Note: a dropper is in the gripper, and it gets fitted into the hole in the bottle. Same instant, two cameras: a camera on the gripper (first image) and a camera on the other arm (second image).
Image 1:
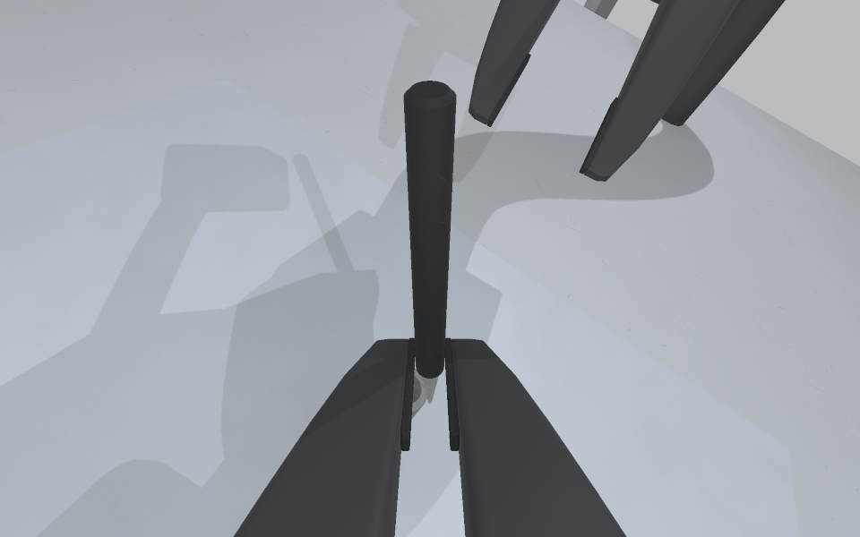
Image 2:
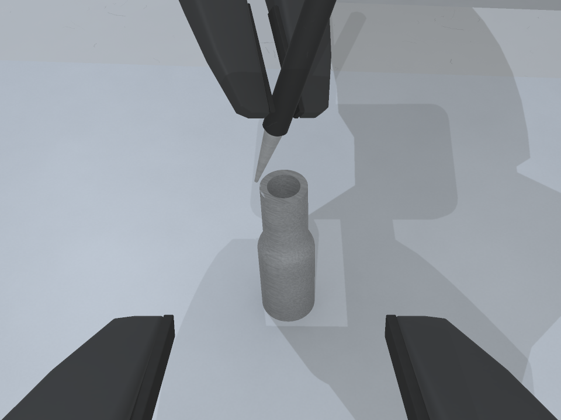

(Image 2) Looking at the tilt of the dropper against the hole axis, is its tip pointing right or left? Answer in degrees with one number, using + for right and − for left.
-18.7
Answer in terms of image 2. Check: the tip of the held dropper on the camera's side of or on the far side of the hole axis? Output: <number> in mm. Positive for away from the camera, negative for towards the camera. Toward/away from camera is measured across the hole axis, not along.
1.3
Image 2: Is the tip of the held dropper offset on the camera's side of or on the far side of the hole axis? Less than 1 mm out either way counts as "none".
far side
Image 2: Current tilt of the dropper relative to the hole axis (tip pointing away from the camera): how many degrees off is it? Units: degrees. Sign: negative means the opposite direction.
-3.5
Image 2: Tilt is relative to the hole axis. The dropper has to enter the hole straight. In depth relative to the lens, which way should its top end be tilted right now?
Toward the lens
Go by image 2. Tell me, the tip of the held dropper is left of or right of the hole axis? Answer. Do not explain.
left
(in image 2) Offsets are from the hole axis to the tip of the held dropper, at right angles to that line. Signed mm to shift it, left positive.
-8.3 mm
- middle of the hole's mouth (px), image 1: [405, 387]
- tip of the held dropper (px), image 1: [430, 401]
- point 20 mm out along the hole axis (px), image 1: [426, 357]
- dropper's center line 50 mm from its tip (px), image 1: [430, 294]
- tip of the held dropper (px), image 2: [256, 181]
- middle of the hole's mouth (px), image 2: [283, 186]
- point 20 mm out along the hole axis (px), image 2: [281, 136]
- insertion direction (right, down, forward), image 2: [0.03, 0.69, 0.73]
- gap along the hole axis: 1.6 mm
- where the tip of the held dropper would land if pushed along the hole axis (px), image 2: [256, 184]
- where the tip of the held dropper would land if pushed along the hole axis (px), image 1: [428, 403]
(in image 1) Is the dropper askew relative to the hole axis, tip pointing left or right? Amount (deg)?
right, 18.7°
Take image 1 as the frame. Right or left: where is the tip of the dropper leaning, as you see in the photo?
right
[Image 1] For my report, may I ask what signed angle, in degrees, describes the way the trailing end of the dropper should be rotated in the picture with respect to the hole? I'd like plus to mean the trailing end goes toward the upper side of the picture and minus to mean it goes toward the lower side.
-3.2°
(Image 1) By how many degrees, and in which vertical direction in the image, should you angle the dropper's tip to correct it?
3.2° up
